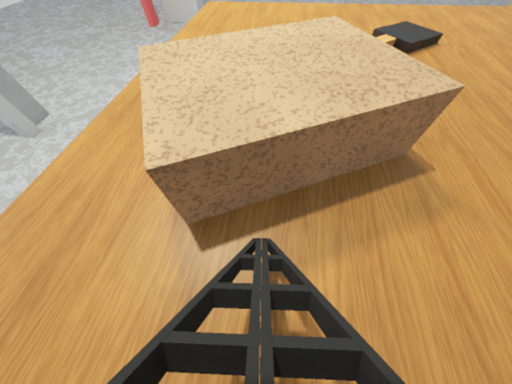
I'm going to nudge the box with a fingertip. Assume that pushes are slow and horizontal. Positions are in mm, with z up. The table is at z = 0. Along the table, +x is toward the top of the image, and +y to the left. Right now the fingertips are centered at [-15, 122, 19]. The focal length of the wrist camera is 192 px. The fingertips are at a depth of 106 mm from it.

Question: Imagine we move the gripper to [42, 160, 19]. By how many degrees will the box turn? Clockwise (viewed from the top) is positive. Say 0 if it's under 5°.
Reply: 13

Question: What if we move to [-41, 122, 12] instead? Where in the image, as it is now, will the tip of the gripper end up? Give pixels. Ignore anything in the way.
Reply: [263, 295]

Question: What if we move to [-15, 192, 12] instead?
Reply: [143, 246]

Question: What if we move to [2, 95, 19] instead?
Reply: [306, 213]

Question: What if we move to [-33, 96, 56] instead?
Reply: [342, 256]

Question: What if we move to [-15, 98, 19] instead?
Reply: [306, 241]

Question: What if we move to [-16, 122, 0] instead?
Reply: [261, 253]
